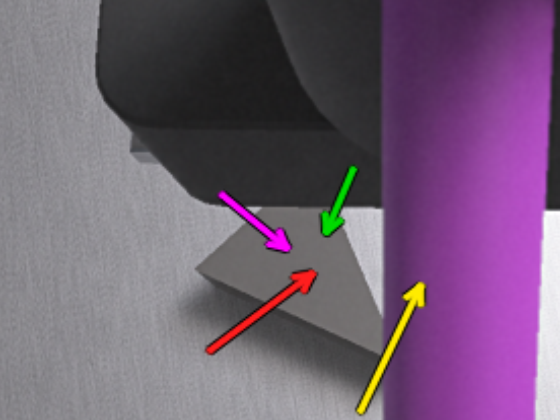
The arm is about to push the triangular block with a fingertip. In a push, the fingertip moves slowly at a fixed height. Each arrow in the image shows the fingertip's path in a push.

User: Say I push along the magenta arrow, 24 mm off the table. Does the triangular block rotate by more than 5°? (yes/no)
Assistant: no
